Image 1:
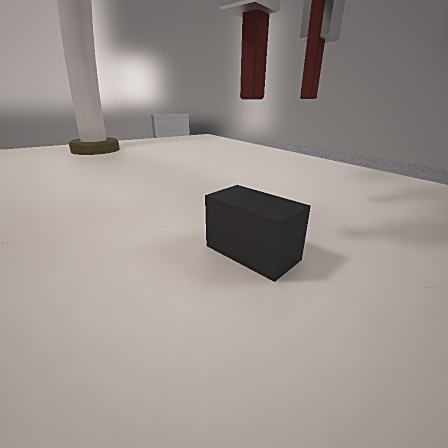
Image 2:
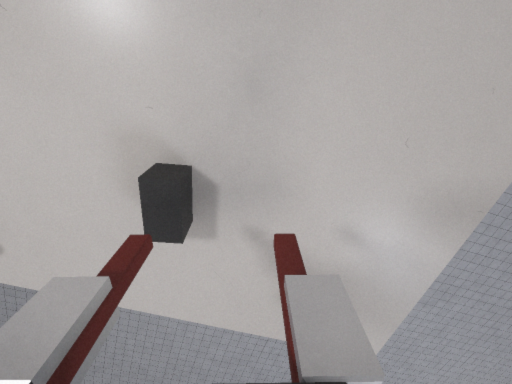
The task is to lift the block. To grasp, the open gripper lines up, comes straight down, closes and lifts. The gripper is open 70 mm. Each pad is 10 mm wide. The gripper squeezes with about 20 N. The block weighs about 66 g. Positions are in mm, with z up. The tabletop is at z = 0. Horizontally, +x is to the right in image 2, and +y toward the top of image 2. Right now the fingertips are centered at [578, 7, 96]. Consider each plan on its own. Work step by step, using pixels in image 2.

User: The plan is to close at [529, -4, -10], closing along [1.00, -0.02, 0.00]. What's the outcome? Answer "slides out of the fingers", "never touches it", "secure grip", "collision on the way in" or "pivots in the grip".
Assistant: Open fingertips: [145, 187] and [216, 188]
Their height above the table: -10 mm
Way in: a finger hits the table at [216, 196].
Answer: collision on the way in

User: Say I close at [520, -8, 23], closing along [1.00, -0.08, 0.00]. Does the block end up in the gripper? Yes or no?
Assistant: Open fingertips: [120, 204] and [200, 209]
Their height above the table: 23 mm
Way in: clear.
The fingers overlap it by 16 mm from their tips.
Width at the pads: 32 mm
Once gripped, the pads press on it head-on.
Weight: about 66 g
Center of mass: [169, 202], 4 mm horizontally from the middle of where it's gripped
The pads can hold that.
Answer: Yes

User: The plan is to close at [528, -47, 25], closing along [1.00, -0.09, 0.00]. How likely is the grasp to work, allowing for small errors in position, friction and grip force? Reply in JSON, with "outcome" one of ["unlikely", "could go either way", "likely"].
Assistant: Open fingertips: [136, 242] and [212, 247]
Their height above the table: 25 mm
Way in: clear.
Between the pads: nothing. They close 7 mm to the side of it.
Answer: {"outcome": "unlikely"}

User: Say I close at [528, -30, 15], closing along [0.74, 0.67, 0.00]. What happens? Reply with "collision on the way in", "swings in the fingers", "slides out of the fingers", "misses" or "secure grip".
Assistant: Open fingertips: [152, 244] and [201, 200]
Their height above the table: 15 mm
Way in: clear.
The fingers overlap it by 24 mm from their tips.
They meet a corner or a slope.
That's too steep for friction to hold.
Answer: slides out of the fingers

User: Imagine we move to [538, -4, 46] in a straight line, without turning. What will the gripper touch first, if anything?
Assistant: Path of the gripper's tip: [213, 240] to [173, 215]
Height above the table: 96 mm to 46 mm
Nothing is in the way.
Answer: Nothing
